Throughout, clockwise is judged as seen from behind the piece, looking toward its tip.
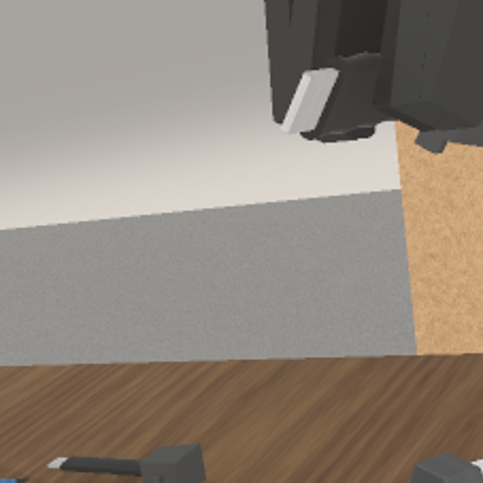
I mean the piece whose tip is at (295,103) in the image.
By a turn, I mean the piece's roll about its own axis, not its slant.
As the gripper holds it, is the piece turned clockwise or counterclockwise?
Counterclockwise
